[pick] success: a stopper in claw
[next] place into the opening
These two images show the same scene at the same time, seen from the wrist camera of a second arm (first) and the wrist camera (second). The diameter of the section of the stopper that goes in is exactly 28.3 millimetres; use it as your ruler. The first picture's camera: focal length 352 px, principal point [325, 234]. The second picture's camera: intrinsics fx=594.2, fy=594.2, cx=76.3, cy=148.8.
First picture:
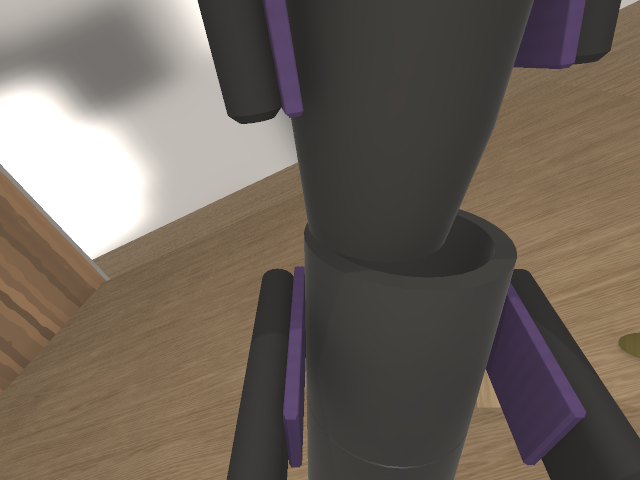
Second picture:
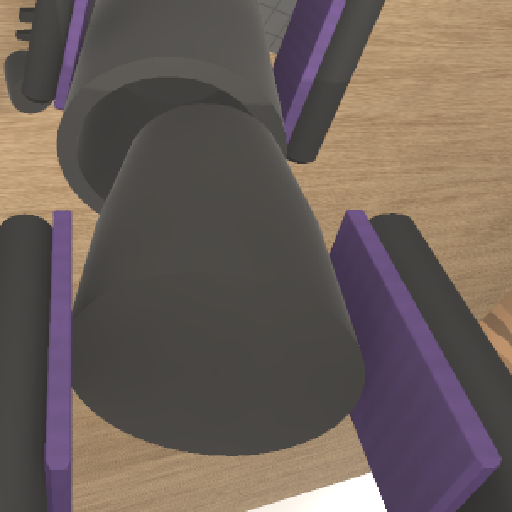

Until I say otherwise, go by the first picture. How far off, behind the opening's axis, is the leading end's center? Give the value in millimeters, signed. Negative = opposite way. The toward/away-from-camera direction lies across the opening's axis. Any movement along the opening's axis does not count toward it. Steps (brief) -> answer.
The first picture: leading end at [375, 224], opening at [405, 232]
The second picture: leading end at [202, 168], opening at [167, 156]
Let g be the gap along the axis, d the offset away from the first picture's camera, and s the offset to the right in the first picture
s ≈ -5.0 mm
In the first picture it looks 0.7 mm out along the axis: 0.91 g + 0.42 d + 0.02 s = 0.7
In the second picture it looks 5.3 mm across the axis (right is positive): -0.44 d - 0.9 s = 5.3
Solving: g = 1.7 mm, d = -1.8 mm
=> -1.8
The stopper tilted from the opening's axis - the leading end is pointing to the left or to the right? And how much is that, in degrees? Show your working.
Leading end at [375, 224]
30 mm back along its center line: [400, 15]
If it were straight, that would be at [392, 16]
The difference has a component of 8.2 px to the right
At about 7.85 px/mm, that's 8.2 / 7.85 = 1.0 mm
Its tail end leans asin(1.0 / 30) = 2° that way, so its leading end points to the left
=> Left, 2°
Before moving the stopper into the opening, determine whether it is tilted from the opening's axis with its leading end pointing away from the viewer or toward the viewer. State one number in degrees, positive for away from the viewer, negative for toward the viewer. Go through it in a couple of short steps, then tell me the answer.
If it were straight, the stopper would be seen about 66° from end-on
It's seen about 63° from end-on
Its tail end leans 66 - 63 = 3° toward the viewer, so its leading end points away from the viewer
=> 3
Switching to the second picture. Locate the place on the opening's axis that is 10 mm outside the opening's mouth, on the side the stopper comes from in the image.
[165, 201]
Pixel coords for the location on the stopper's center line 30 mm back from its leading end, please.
[205, 330]
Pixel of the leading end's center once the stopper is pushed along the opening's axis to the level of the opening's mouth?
[202, 161]
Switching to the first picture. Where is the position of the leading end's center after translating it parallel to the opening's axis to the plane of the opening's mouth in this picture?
[375, 233]
